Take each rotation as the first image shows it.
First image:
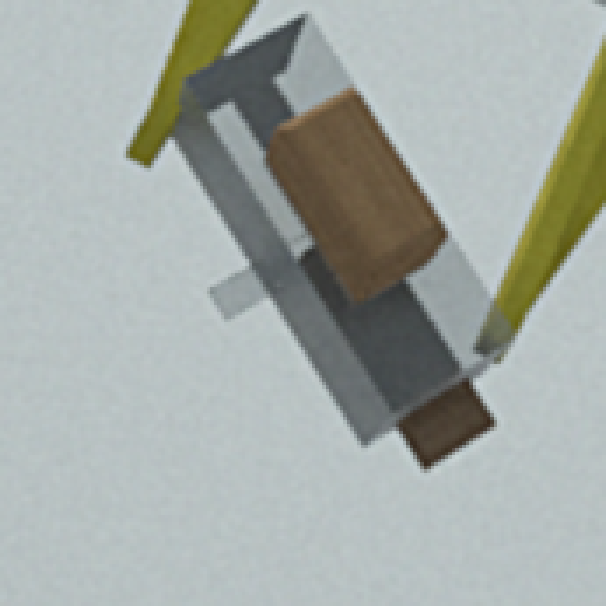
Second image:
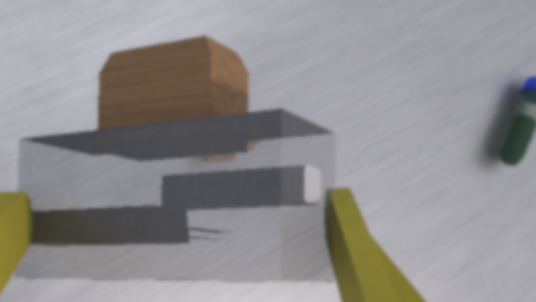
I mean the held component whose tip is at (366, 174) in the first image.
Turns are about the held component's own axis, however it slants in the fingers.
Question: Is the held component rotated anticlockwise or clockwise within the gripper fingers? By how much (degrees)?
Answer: 30° clockwise
